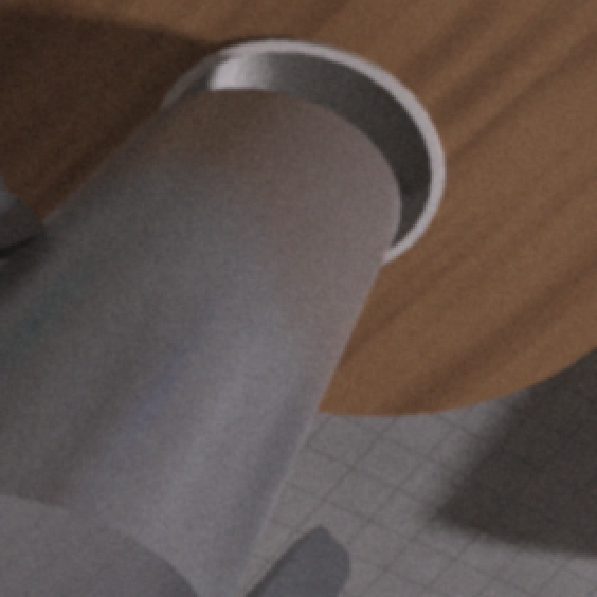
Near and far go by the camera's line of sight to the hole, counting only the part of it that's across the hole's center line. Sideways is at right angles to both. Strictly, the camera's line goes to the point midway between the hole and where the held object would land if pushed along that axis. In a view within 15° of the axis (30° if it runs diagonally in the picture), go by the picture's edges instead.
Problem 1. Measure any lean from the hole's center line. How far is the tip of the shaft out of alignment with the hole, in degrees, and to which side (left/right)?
5 degrees, left
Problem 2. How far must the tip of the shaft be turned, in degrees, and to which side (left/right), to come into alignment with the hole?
5 degrees, right
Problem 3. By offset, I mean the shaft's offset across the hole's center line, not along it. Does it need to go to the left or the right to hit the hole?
right
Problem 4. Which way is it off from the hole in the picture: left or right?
Left
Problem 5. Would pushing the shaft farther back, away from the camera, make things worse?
Yes
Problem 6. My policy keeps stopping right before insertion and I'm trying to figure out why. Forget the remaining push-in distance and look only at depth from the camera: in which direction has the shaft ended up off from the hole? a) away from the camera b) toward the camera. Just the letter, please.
a
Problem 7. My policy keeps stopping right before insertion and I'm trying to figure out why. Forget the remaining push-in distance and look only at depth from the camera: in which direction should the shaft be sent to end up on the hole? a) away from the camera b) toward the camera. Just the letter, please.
b
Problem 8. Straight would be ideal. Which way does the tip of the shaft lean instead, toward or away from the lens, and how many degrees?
Toward the lens, 4°
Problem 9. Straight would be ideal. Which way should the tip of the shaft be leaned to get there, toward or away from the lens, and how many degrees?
Away from the lens, 4°
